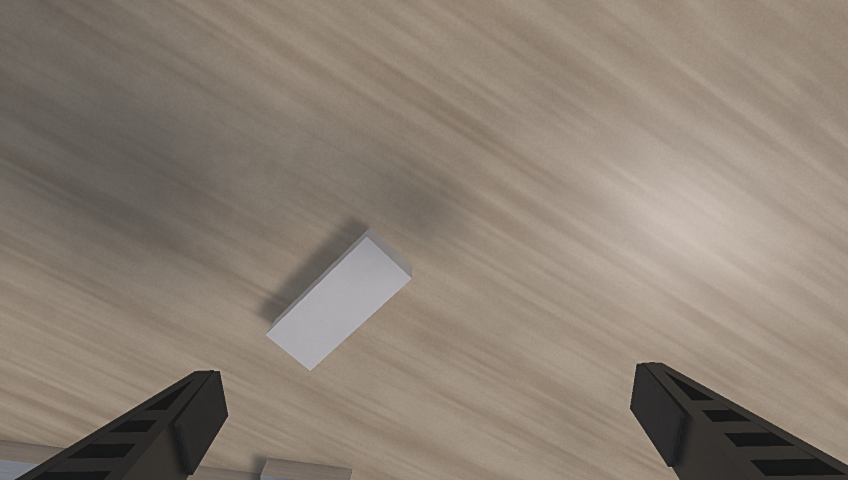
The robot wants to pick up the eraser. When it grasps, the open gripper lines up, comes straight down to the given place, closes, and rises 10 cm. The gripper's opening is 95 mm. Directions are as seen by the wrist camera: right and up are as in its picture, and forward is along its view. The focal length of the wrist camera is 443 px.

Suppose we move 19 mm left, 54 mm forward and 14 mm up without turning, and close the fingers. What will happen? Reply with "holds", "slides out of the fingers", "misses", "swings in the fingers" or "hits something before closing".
holds

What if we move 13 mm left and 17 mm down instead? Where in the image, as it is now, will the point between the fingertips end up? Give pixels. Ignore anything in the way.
(373, 463)

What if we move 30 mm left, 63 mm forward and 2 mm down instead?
(345, 338)

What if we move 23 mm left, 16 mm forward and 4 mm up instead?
(343, 355)

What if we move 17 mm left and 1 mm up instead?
(357, 385)

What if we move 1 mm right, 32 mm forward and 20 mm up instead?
(431, 289)

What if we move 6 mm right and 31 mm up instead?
(453, 258)

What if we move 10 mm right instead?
(470, 389)

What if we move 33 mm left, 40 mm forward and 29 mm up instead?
(325, 257)
